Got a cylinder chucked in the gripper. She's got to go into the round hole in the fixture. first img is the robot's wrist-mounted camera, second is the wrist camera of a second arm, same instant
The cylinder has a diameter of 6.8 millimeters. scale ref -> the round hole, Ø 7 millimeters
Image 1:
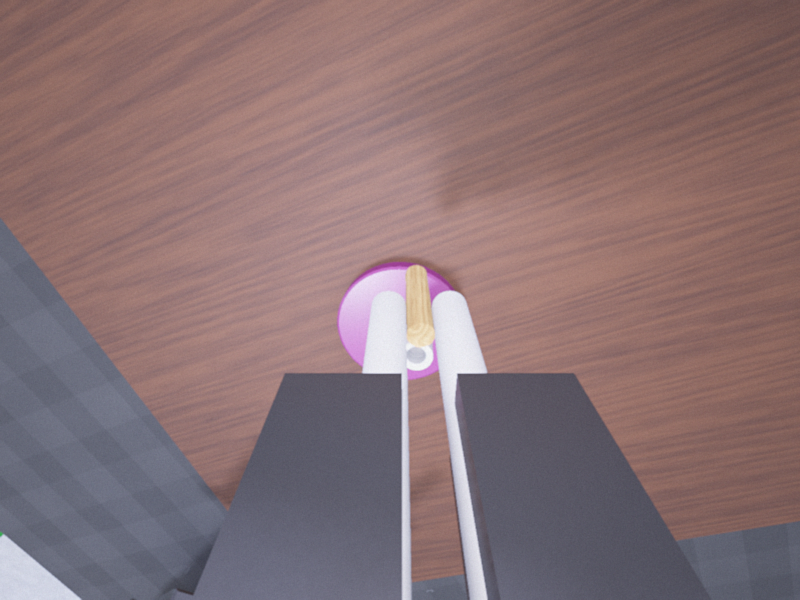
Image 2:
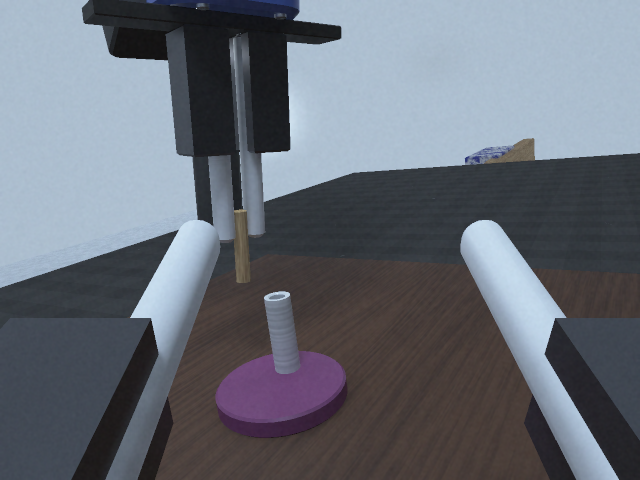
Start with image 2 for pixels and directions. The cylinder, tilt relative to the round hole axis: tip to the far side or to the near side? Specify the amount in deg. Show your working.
If it were straight, the cylinder would be seen about 73° from end-on
It's seen about 72° from end-on
Its rear end leans 73 - 72 = 1° to the near side, so its tip points to the far side
=> far side, 1 degree
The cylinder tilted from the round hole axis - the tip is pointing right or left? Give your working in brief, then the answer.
Tip at (243, 280)
30 mm back along its center line: (239, 219)
If it were straight, that would be at (233, 219)
The difference has a component of 6.4 px right
At about 2.19 px/mm, that's 6.4 / 2.19 = 2.9 mm
Its rear end leans asin(2.9 / 30) = 6° that way, so its tip points left
=> left
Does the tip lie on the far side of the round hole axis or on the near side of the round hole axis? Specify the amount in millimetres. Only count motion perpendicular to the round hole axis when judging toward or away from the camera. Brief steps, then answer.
Image 2: tip at (243, 280), round hole at (277, 296)
Image 1: tip at (416, 275), round hole at (416, 356)
Let g be the gap along the axis, d the offset away from image 2's camera, and s the offset to the right in image 2
s ≈ -13.6 mm
In image 2 it looks 9.8 mm out along the axis: 0.94 g + 0.33 d + 0.01 s = 9.8
In image 1 it looks -24.7 mm out along the axis: 0.53 g - 0.78 d + 0.33 s = -24.7
Solving: g = 1.2 mm, d = 26.7 mm
=> far side, 26.7 mm
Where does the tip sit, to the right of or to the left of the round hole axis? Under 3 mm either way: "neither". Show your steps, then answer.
Tip at (243, 280), round hole at (277, 296)
Gap along the axis ≈ 1.2 mm
Pushed straight in, it lands at (244, 283)
Its miss has a component of 30.3 px left
Scale that way ≈ 2.23 px/mm
Offset = 30.3 / 2.23 = 13.6 mm
=> left
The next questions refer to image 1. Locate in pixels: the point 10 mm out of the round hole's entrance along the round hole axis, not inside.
(414, 372)
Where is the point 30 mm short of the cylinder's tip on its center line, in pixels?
(420, 326)
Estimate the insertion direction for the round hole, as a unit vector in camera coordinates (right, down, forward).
[0.07, -0.41, 0.91]
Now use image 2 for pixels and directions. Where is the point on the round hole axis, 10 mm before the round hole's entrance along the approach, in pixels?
(273, 273)
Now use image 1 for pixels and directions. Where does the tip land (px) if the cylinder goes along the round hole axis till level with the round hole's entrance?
(416, 273)
